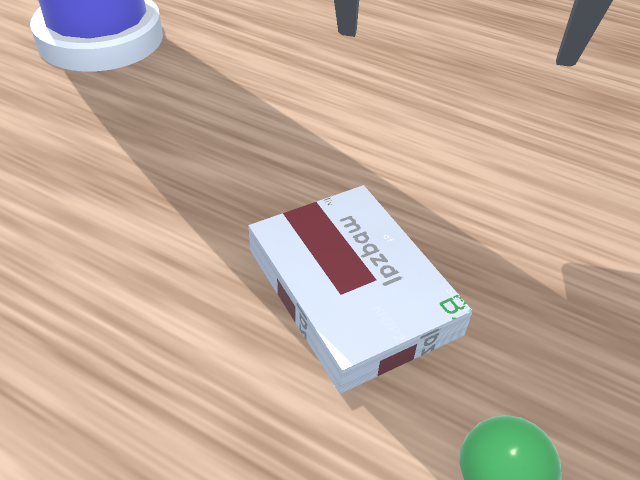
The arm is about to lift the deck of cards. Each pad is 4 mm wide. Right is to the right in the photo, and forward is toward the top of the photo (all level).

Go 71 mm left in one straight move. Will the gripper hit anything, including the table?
No
